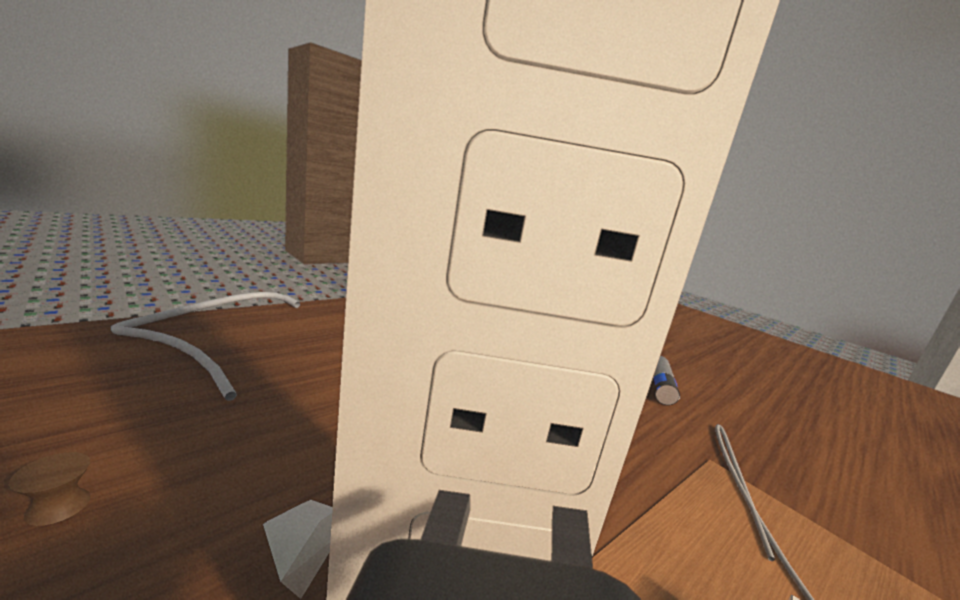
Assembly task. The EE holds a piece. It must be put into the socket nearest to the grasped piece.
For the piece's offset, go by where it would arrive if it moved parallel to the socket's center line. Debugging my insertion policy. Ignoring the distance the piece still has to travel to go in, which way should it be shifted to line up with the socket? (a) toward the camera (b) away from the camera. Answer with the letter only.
a
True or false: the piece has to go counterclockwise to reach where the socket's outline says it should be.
False.
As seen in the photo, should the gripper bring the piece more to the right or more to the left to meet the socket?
It should bring it more to the right.
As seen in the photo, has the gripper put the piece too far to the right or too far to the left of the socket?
It has put it too far to the left.
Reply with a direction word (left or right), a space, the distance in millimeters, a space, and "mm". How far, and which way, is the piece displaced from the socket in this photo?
left 2.7 mm
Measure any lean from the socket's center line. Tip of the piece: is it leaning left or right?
Right.
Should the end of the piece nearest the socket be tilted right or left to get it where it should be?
left
